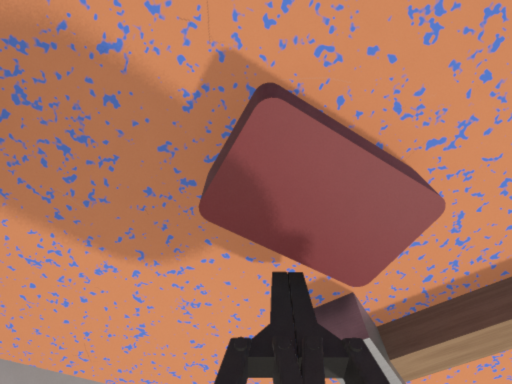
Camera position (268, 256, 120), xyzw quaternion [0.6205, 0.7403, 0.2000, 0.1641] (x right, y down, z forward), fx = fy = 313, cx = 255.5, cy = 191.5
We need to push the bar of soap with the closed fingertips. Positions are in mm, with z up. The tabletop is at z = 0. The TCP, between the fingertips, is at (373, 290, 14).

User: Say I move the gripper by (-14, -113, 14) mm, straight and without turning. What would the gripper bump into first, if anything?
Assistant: Nothing

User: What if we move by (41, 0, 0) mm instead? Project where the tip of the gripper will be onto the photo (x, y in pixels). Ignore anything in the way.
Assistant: (269, 336)
